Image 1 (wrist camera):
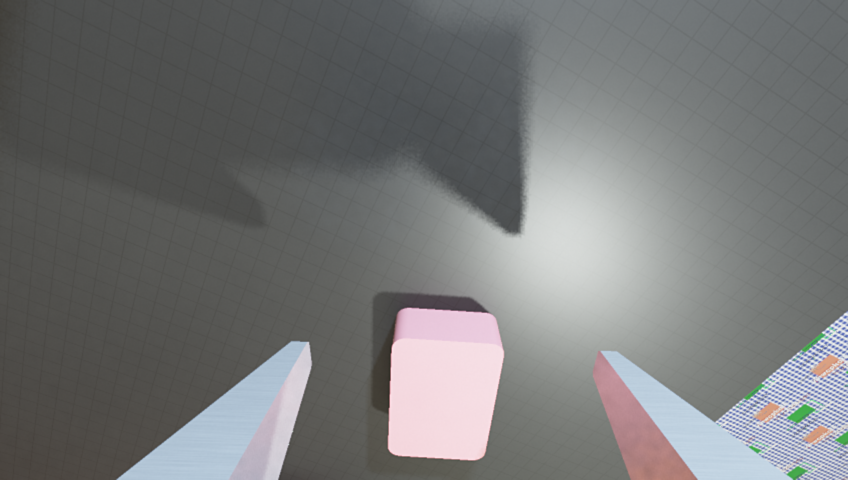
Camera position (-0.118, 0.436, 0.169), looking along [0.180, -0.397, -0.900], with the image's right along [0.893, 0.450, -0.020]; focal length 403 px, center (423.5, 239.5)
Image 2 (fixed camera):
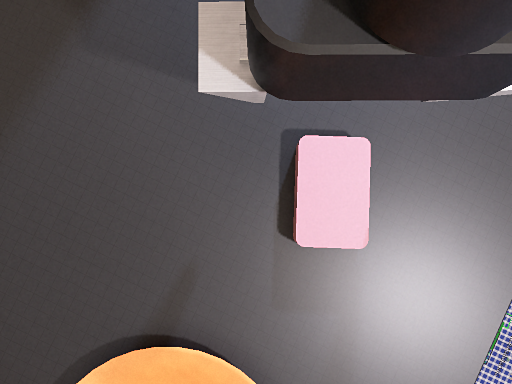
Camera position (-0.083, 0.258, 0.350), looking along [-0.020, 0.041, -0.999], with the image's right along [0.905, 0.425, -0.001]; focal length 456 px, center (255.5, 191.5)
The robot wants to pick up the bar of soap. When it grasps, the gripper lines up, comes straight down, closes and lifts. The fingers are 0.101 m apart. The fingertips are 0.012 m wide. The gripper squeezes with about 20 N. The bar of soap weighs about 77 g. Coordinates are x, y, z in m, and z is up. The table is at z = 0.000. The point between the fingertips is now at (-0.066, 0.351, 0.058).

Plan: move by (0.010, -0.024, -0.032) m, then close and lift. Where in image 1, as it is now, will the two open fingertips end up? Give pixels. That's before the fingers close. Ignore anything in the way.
(332, 349) and (554, 356)

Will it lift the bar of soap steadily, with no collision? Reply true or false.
false

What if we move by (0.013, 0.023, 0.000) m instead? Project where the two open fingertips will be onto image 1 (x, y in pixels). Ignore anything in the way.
(369, 319) and (669, 328)

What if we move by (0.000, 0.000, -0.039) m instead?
(334, 291) and (563, 298)

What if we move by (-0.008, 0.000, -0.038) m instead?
(317, 286) and (548, 292)

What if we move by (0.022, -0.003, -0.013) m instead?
(369, 357) and (624, 365)
